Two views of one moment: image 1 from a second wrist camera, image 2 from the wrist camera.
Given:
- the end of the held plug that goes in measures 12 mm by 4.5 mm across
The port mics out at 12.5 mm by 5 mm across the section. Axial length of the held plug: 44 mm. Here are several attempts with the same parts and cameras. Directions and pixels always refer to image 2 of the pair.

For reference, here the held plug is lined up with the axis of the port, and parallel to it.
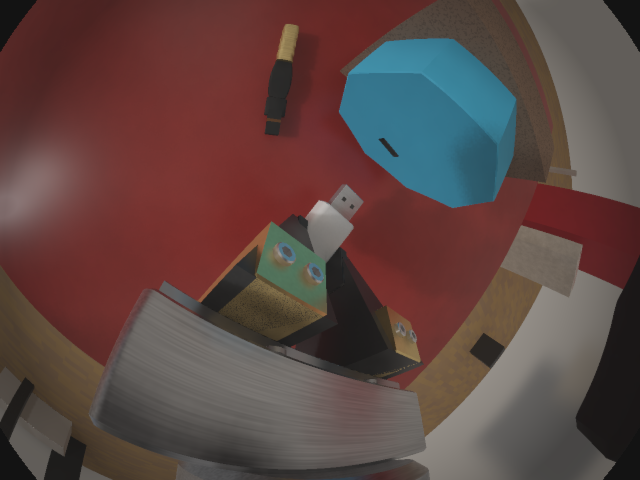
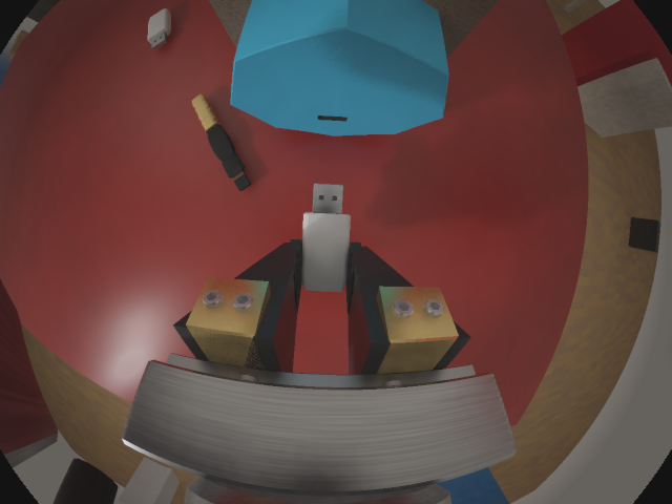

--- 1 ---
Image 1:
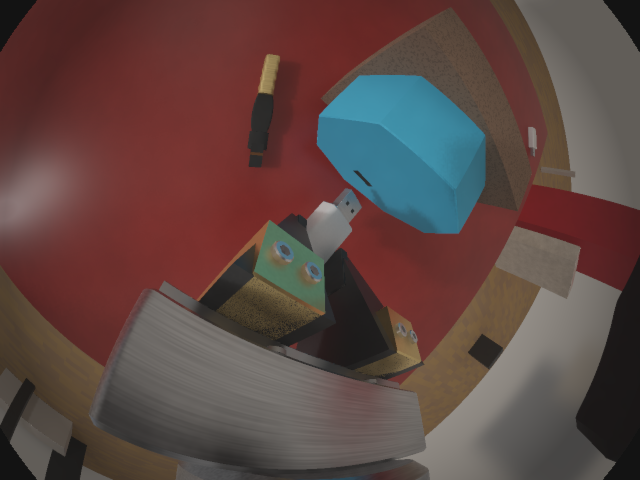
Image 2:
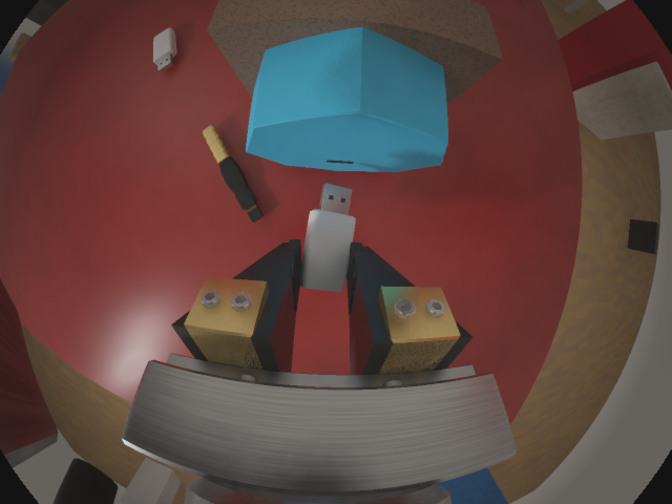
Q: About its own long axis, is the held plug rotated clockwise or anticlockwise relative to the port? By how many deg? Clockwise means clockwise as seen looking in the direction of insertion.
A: Clockwise, 15°

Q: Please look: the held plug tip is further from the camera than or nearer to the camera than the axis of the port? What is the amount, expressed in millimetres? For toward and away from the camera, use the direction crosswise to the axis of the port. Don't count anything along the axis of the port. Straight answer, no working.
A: Nearer, 7.2 mm

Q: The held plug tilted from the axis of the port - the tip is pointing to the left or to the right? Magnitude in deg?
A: Right, 6°

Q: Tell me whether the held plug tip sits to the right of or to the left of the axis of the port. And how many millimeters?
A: Left, 0.4 mm

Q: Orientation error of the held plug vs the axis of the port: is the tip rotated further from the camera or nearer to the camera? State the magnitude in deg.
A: Further, 8°
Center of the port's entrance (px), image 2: [339, 161]
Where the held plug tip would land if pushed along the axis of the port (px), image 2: [339, 158]

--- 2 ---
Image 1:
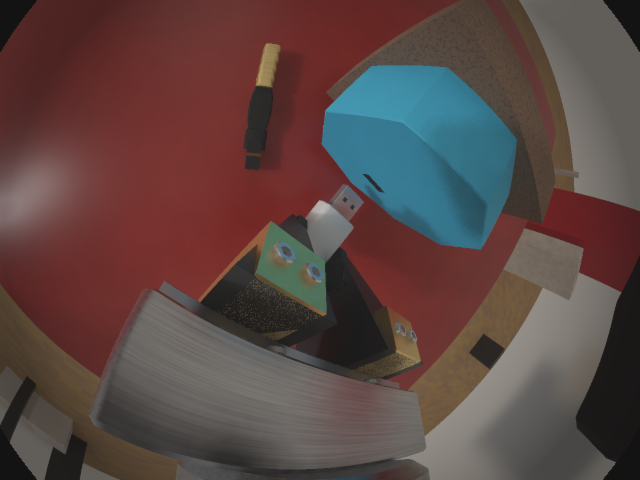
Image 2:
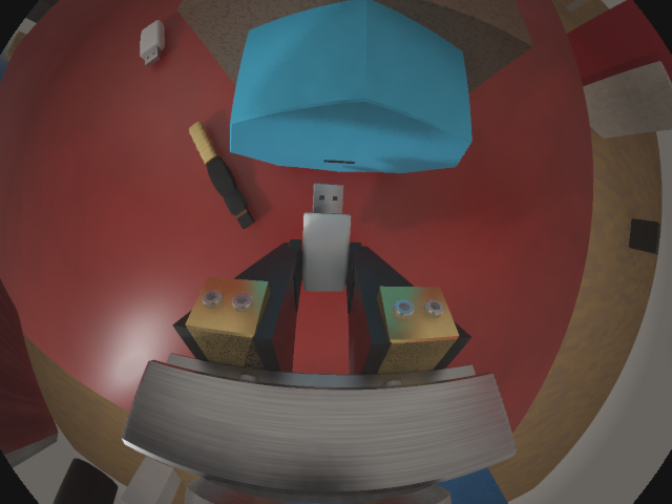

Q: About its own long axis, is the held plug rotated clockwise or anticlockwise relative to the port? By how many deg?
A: Clockwise, 6°

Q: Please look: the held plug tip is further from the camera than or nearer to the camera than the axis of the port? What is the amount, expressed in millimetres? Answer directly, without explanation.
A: Further, 2.3 mm

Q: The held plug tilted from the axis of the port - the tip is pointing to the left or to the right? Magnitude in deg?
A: 0°

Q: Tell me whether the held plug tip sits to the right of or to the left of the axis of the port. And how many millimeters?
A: Left, 3.8 mm

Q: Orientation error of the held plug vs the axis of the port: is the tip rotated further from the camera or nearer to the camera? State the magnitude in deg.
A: 0°
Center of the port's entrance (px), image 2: [339, 161]
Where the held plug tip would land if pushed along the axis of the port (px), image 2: [329, 162]

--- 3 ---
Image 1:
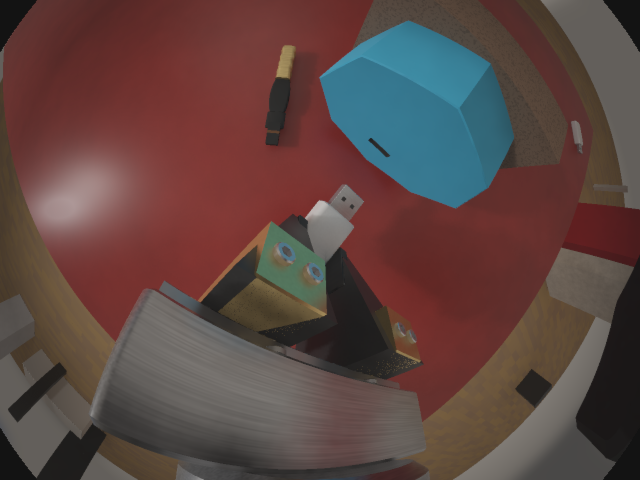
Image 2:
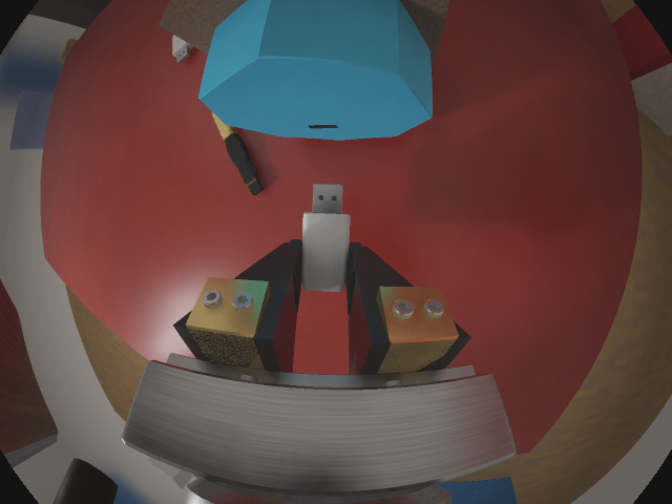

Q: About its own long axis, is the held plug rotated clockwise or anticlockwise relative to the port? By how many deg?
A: Clockwise, 12°

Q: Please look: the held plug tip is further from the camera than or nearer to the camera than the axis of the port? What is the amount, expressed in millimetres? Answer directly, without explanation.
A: Nearer, 2.0 mm

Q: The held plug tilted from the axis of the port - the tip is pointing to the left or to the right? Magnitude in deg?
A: 0°

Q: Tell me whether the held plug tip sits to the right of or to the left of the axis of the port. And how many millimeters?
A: Right, 3.9 mm

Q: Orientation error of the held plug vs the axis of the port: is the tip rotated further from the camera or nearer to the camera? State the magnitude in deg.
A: Further, 4°
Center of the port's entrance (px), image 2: [323, 126]
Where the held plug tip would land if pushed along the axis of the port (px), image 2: [332, 125]

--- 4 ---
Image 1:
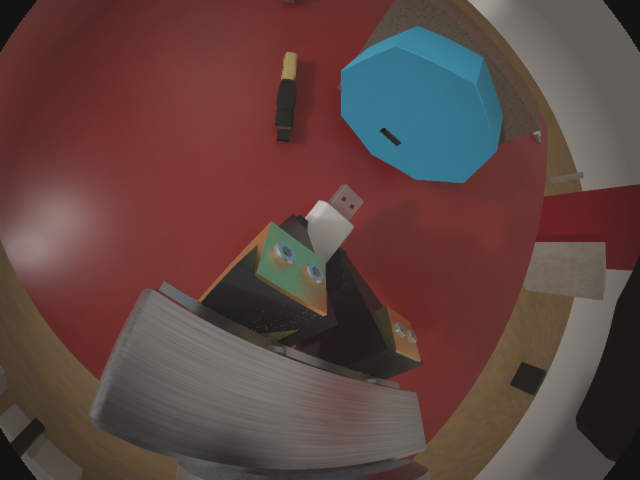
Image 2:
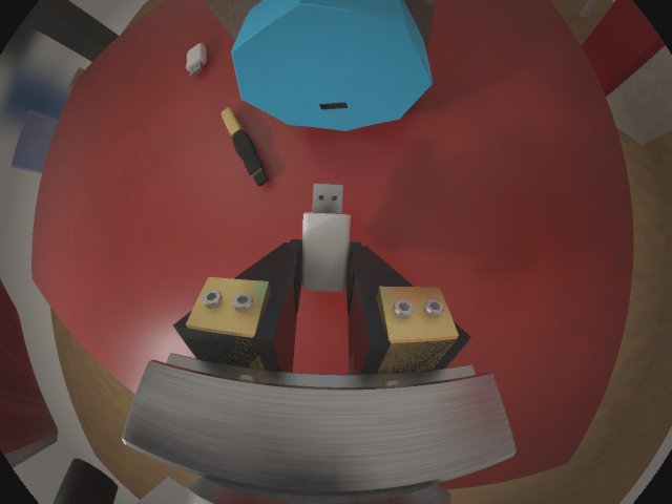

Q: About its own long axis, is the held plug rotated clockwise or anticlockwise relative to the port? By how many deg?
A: Clockwise, 12°

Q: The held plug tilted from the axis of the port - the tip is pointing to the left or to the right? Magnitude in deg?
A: 0°

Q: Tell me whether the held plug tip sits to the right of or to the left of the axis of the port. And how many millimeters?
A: Left, 0.2 mm

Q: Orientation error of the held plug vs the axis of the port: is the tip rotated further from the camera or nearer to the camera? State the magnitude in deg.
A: Nearer, 10°
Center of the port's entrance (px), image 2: [333, 106]
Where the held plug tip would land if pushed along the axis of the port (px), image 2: [333, 106]

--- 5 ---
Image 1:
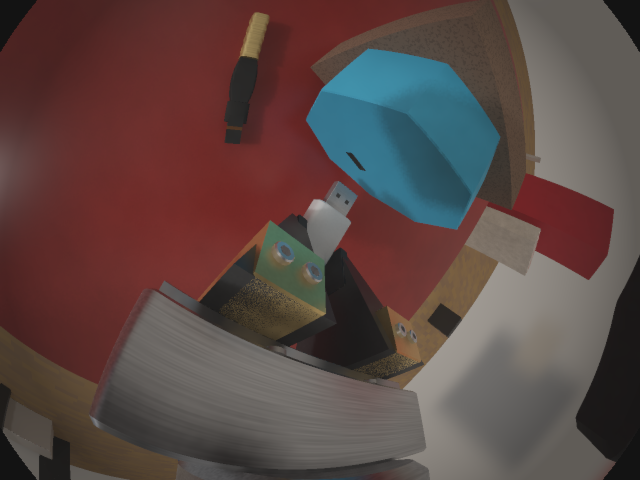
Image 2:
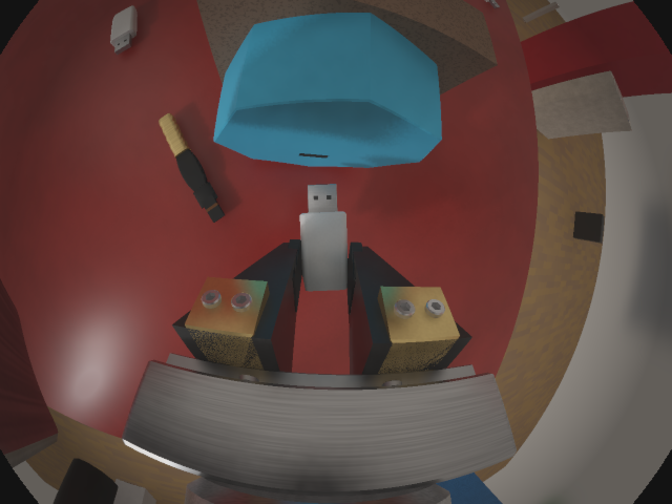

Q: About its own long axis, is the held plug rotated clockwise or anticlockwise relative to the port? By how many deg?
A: Anticlockwise, 13°

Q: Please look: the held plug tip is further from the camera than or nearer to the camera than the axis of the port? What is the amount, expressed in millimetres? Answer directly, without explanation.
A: Nearer, 0.9 mm

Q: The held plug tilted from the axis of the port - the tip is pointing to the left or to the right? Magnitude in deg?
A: Left, 5°

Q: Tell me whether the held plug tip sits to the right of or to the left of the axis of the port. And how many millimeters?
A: Right, 4.3 mm

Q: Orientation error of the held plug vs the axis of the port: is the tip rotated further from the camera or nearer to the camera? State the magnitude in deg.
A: Further, 5°
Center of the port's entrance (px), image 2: [313, 155]
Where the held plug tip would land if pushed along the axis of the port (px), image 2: [323, 155]
